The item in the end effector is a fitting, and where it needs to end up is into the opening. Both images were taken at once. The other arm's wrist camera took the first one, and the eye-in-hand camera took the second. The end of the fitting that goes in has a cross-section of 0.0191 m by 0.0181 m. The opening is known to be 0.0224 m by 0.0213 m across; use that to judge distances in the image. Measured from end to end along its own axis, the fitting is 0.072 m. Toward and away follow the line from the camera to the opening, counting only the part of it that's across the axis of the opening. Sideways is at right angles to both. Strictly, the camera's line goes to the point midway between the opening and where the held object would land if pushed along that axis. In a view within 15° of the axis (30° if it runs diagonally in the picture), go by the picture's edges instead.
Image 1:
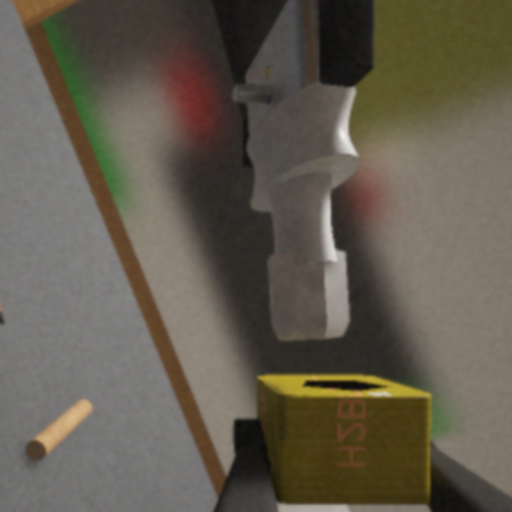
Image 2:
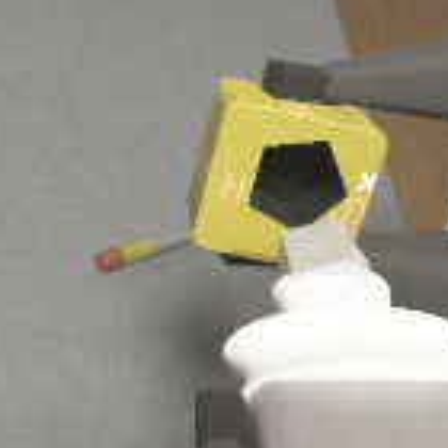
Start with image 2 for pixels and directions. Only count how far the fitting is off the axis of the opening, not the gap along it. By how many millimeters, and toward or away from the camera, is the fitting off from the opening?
10.6 mm away from the camera.
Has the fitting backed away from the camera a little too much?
Yes
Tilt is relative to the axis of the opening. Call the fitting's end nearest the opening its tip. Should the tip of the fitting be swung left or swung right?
It should be swung left.
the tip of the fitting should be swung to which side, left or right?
left
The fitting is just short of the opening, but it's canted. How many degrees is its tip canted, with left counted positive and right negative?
-3°
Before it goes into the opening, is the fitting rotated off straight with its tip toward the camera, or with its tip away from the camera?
It's rotated with its tip toward the camera.
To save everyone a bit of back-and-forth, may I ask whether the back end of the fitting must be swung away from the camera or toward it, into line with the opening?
Toward
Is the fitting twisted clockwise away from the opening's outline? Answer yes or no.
No
